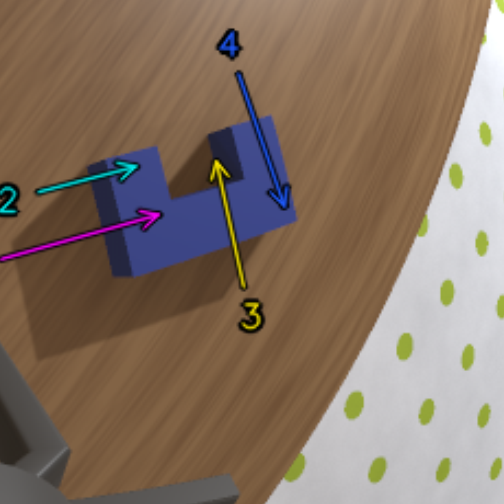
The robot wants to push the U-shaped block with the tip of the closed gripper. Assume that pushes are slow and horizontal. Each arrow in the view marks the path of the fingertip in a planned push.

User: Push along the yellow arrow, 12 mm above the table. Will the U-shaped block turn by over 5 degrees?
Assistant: Yes.
